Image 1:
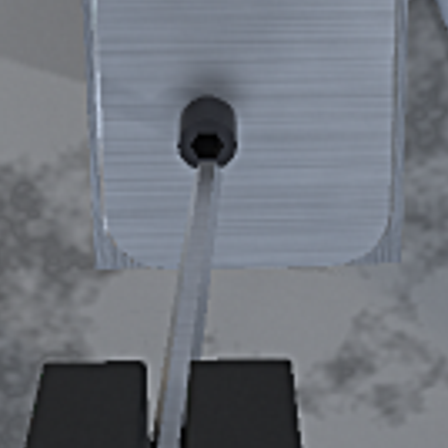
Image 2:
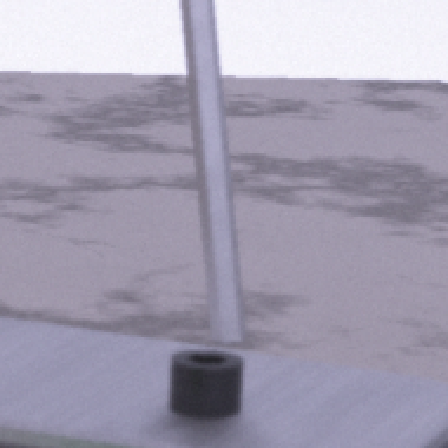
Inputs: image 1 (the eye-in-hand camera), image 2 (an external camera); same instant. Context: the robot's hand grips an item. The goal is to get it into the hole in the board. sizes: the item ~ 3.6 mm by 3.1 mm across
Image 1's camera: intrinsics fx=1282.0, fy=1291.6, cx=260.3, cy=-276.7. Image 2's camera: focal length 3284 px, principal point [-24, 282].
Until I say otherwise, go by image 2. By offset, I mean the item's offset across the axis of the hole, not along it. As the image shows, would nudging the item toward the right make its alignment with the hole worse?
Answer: Yes
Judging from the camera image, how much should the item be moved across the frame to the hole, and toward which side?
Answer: 2.2 mm toward the left
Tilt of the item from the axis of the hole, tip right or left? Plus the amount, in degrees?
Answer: Right, 8°
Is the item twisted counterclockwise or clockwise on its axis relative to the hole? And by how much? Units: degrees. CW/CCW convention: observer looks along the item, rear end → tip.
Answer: Can't tell exactly from this view: somewhere between 10° clockwise and 18° counterclockwise. I'd look again from closer, or from another side.
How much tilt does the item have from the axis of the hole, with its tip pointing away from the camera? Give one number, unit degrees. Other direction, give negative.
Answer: 0
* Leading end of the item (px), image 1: [208, 171]
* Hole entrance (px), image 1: [207, 145]
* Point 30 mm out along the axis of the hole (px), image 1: [202, 314]
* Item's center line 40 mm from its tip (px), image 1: [180, 377]
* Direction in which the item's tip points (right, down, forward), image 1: [0.03, -0.15, 0.99]
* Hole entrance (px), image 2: [207, 359]
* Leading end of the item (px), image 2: [229, 340]
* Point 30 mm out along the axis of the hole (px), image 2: [220, 73]
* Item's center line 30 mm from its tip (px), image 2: [202, 54]
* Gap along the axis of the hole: 2.2 mm
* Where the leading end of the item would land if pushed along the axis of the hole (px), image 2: [228, 361]
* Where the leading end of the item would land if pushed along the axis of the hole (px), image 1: [208, 161]
